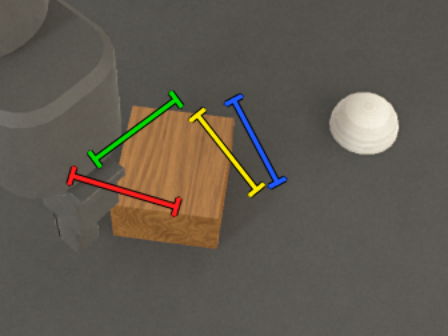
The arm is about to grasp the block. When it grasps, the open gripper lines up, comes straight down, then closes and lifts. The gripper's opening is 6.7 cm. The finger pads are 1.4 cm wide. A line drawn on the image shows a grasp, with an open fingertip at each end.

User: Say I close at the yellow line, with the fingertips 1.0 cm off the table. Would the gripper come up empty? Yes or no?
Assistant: Yes
